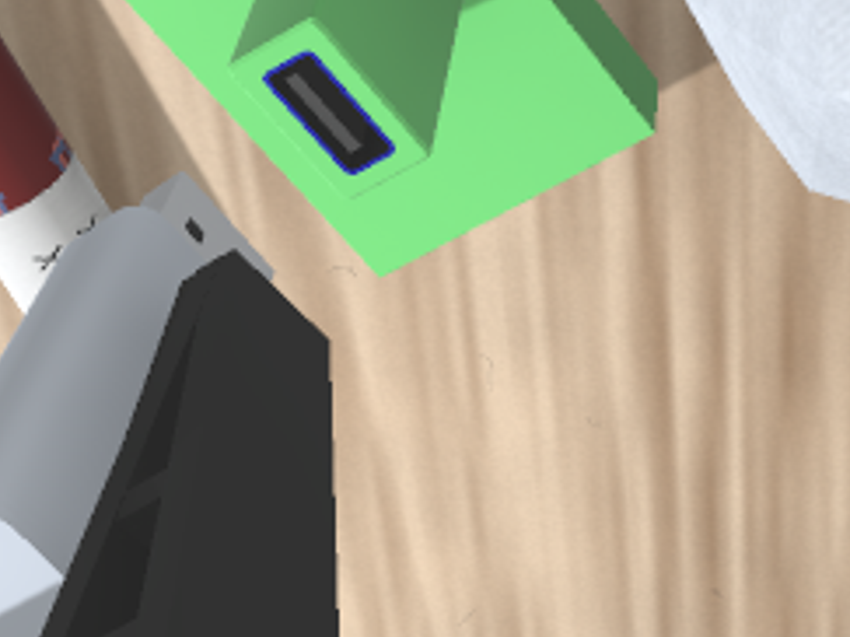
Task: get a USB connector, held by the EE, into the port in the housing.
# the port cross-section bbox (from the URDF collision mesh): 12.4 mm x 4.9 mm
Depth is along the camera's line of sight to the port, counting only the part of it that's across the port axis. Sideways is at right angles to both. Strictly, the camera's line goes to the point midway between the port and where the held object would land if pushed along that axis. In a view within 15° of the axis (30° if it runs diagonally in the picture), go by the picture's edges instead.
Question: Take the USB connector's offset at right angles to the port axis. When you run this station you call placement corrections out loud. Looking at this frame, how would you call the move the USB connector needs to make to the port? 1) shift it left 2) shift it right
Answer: 2
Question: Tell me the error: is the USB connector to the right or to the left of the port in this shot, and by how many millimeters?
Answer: To the left, 6.6 millimeters
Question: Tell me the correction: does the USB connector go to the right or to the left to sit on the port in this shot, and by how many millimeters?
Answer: To the right, 6.6 millimeters
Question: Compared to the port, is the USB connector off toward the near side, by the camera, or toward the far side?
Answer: Toward the far side, 3.6 mm.
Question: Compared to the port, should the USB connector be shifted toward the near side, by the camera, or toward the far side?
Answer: Toward the near side, 3.6 mm.
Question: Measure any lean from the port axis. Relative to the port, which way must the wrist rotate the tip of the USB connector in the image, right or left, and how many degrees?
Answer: Left, 2.3 degrees
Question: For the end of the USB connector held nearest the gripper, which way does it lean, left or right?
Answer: left
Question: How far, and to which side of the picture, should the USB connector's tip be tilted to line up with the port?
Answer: 2.3° to the left
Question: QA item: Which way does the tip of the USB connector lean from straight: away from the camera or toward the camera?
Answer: The tip leans 8.0° away from the camera.
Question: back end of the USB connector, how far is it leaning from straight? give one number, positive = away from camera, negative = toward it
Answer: -8.0°
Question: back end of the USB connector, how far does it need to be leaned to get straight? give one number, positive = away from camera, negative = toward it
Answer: +8.0°
